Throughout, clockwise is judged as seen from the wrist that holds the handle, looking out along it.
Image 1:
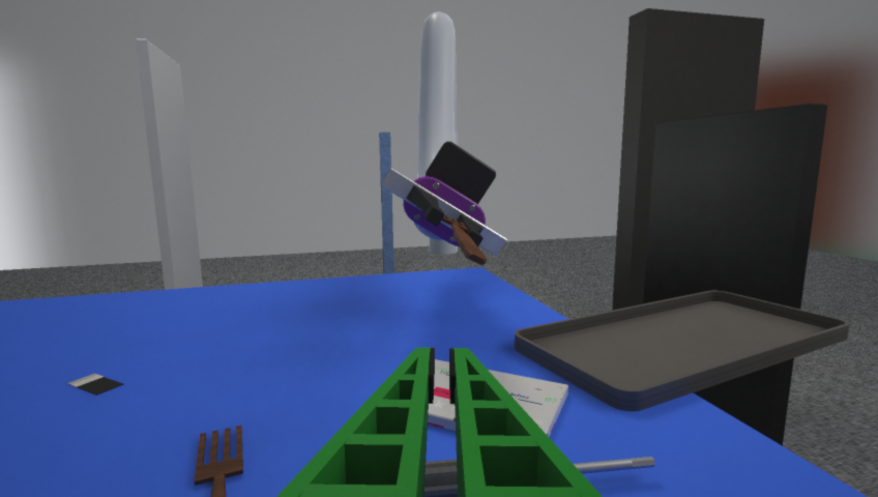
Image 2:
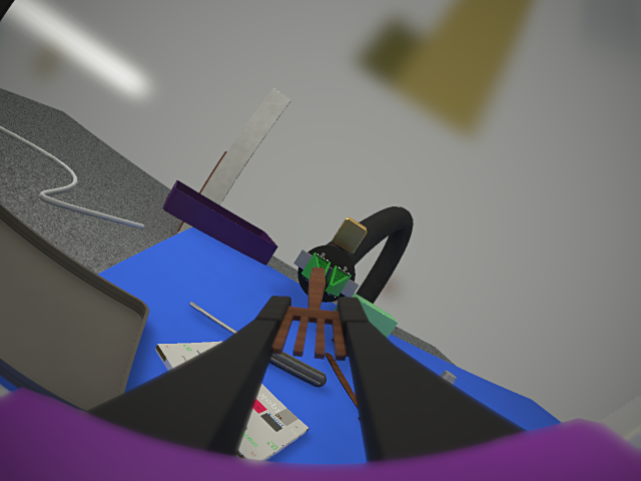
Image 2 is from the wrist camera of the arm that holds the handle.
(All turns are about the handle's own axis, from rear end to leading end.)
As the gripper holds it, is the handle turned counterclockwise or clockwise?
clockwise
